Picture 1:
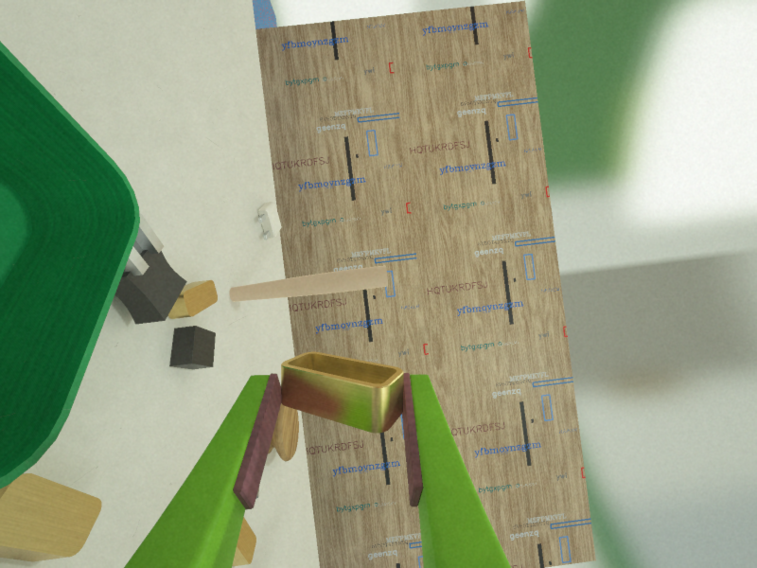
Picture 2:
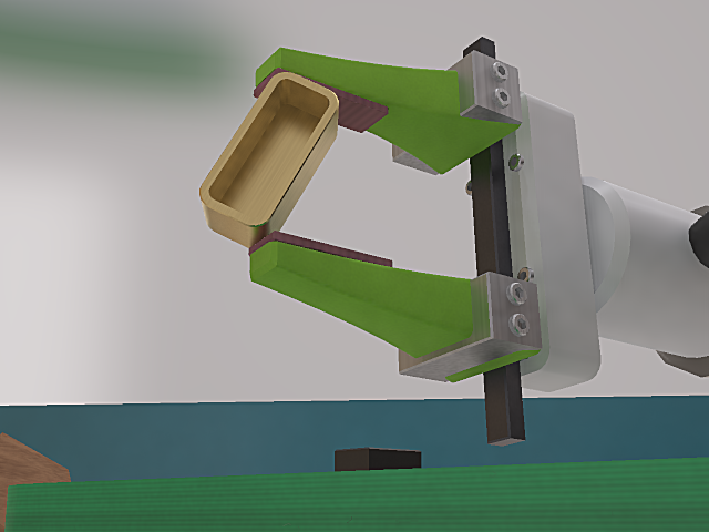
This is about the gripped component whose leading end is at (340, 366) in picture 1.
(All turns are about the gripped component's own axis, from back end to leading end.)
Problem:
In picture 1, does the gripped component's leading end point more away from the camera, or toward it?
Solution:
toward
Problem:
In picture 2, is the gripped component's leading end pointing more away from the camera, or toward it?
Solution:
toward
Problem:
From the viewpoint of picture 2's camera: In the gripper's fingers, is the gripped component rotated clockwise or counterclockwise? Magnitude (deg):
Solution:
28° clockwise
